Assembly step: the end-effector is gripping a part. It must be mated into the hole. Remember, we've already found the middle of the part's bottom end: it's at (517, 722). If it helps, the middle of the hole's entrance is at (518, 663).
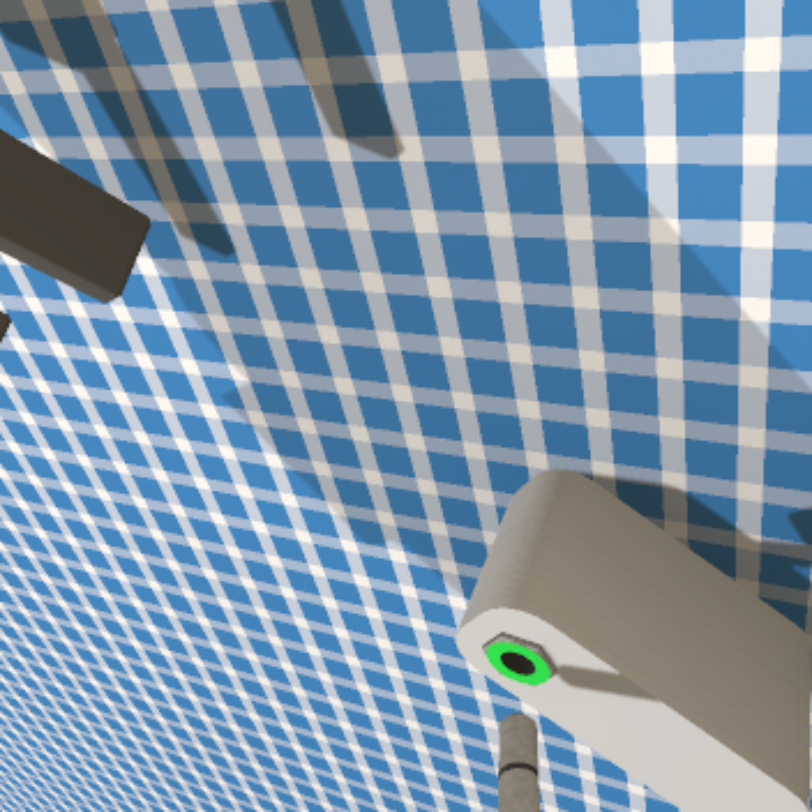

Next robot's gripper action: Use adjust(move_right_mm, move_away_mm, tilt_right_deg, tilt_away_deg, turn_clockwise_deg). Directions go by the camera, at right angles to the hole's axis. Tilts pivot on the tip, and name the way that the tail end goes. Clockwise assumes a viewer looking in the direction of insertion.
adjust(-3.0, -1.5, -16, 13, 0)
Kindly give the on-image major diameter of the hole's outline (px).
38 px
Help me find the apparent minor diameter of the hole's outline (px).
19 px
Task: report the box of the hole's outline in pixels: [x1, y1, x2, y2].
[500, 651, 535, 675]
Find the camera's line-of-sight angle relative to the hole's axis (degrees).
62°
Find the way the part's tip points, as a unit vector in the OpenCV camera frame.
[0.02, -0.40, 0.92]
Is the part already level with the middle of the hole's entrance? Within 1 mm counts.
No
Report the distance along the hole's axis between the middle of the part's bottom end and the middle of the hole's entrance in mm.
8.6 mm
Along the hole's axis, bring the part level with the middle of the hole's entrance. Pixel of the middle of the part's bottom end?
(532, 674)
